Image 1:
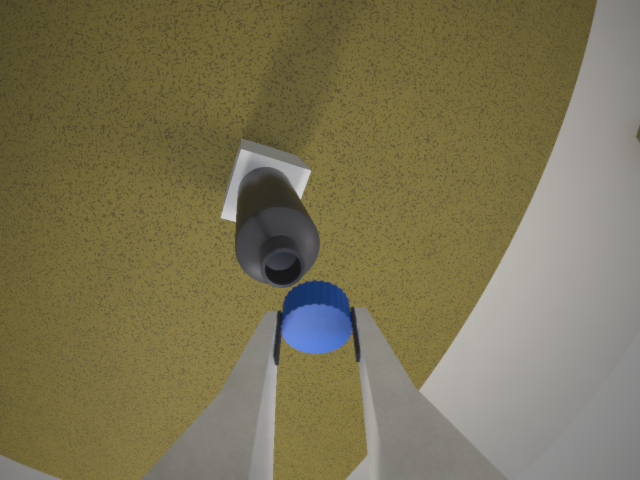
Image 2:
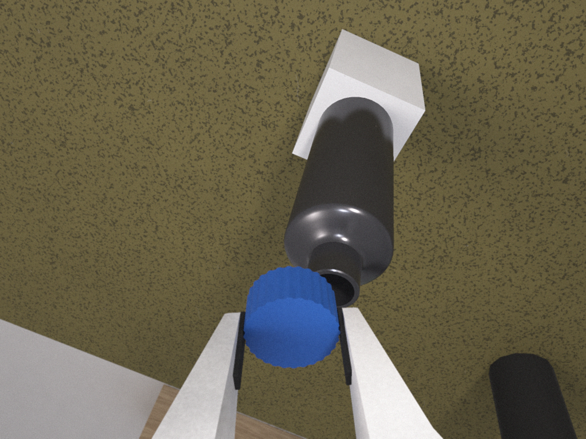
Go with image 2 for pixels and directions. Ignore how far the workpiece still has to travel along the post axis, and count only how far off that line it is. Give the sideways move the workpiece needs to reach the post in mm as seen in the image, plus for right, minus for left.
+10.4 mm
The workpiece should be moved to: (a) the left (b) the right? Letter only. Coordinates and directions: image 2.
b
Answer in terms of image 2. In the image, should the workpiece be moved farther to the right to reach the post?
Yes
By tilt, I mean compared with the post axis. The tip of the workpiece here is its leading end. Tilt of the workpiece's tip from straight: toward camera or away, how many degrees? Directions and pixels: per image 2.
Away, 8°
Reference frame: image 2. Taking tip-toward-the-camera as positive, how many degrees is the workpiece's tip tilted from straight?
-8 degrees
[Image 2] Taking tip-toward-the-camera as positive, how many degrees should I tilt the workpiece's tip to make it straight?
8 degrees
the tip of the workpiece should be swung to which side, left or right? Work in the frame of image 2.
right
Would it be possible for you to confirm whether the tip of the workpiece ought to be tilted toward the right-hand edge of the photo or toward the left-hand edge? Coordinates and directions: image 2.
It ought to be tilted toward the right-hand edge.
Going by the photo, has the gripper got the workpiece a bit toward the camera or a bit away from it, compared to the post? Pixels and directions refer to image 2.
A bit toward the camera, 7.6 mm.
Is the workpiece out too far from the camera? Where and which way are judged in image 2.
No
